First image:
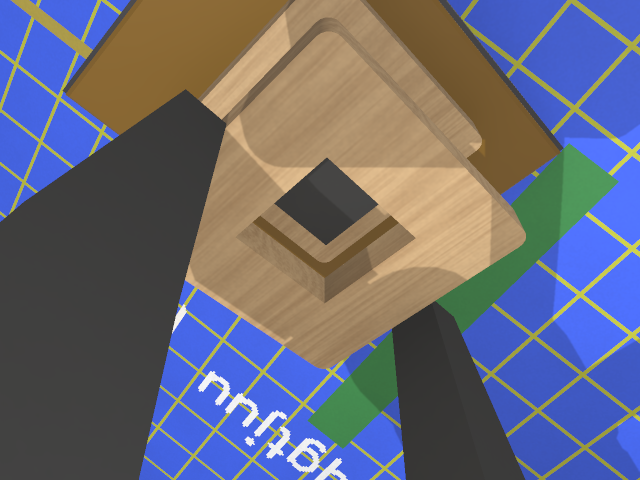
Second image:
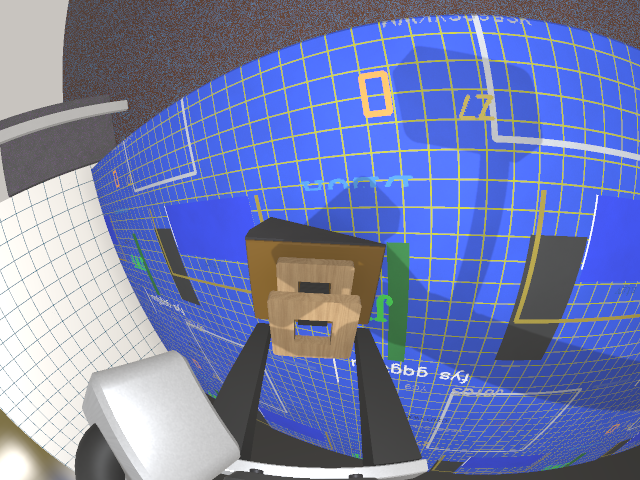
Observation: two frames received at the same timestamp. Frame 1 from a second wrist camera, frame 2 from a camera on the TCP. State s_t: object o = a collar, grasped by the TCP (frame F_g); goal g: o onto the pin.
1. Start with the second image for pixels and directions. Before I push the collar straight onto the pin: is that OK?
Yes. It's lined up and straight, so push it straight on.
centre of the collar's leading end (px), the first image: (325, 213)
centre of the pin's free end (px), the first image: (326, 189)
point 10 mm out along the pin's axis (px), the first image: (327, 219)
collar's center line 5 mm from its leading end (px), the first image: (325, 230)
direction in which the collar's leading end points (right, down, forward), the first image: [0.00, -0.60, 0.80]
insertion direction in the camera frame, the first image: [0.00, -0.60, 0.80]
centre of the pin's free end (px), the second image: (312, 315)
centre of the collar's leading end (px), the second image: (313, 324)
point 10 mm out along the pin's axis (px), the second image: (312, 327)
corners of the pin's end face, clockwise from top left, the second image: (297, 303), (329, 305), (327, 326), (297, 324)
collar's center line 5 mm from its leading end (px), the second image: (313, 330)
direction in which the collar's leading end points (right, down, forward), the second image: [0.02, -0.47, 0.88]
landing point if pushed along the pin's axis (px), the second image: (313, 316)
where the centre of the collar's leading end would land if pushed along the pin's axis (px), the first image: (325, 194)
